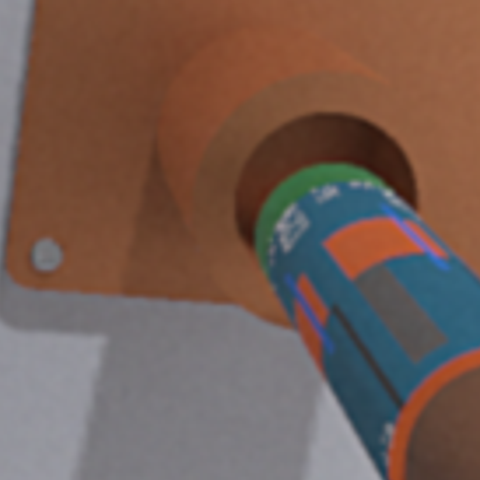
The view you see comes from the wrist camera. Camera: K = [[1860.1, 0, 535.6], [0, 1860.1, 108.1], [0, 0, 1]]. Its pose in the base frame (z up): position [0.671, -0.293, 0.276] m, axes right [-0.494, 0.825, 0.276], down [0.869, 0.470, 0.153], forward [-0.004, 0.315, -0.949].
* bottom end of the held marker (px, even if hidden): (329, 235)
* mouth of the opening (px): (327, 203)
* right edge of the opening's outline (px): (418, 198)
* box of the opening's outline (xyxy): [234, 111, 418, 293]
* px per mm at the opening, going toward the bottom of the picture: 8.1
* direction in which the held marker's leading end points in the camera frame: [-0.27, -0.15, 0.95]
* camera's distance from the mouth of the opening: 22.8 cm
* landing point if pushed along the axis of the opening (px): (308, 209)
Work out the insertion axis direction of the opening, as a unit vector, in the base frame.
[0.00, 0.00, -1.00]
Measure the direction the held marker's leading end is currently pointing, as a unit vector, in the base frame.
[0.00, 0.01, -1.00]
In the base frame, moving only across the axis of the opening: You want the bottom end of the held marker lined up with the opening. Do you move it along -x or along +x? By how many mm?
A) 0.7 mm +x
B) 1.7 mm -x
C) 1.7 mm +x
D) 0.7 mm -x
B
